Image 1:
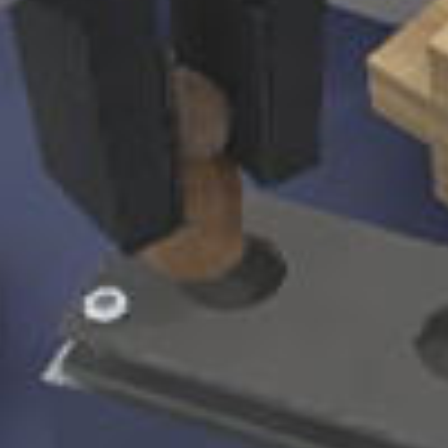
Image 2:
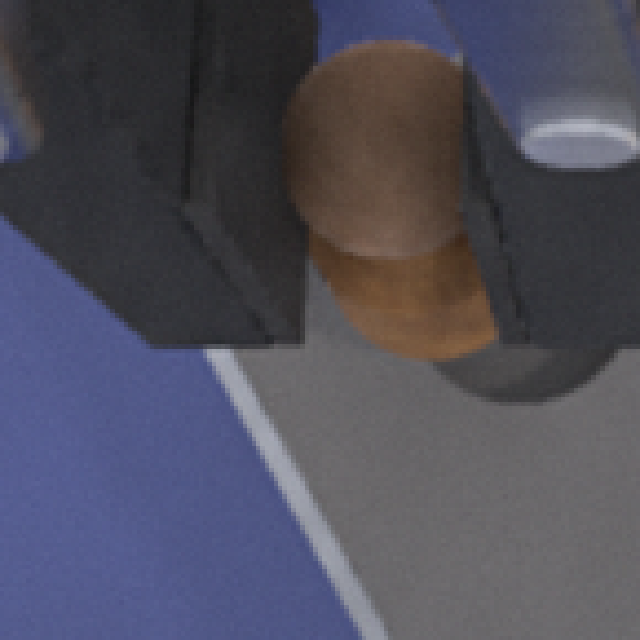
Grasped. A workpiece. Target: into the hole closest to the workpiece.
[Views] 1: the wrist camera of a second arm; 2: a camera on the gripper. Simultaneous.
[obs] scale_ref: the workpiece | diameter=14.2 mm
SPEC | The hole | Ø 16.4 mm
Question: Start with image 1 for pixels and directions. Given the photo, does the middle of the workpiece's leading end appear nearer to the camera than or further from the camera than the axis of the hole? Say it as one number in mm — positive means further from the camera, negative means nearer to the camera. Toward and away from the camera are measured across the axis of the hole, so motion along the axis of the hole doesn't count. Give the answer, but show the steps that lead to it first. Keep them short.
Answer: Image 1: leading end at (195, 247), hole at (231, 269)
Image 2: leading end at (434, 260), hole at (521, 291)
Let g be the gap along the axis, d the offset away from image 1's camera, and s the offset to the right in image 1
s ≈ -4.9 mm
In image 1 it looks 3.5 mm out along the axis: 0.7 g + 0.71 d + 0.01 s = 3.5
In image 2 it looks -5.3 mm across the axis (right is positive): 0.7 d + 0.71 s = -5.3
Solving: g = 7.7 mm, d = -2.6 mm
So: -2.6

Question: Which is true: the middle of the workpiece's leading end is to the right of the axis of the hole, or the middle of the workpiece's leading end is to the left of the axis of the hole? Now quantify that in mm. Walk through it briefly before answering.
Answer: Leading end at (195, 247), hole at (231, 269)
Gap along the axis ≈ 7.6 mm
Pushed straight in, it lands at (198, 284)
Its miss has a component of 33.8 px to the left
Scale that way ≈ 6.9 px/mm
Offset = 33.8 / 6.9 = 4.9 mm
So: 4.9 mm left
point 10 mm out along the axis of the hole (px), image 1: (228, 221)
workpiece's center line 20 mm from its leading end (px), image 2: (398, 172)
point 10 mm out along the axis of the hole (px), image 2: (512, 255)
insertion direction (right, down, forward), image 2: [0.00, 0.30, 0.95]
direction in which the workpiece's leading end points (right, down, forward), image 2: [0.01, 0.31, 0.95]
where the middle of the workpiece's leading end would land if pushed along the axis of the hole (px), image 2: (444, 287)

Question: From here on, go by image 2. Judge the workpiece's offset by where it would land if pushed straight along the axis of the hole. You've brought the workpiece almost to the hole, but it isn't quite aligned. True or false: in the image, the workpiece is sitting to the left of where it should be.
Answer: True

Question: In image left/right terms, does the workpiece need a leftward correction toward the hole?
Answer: No
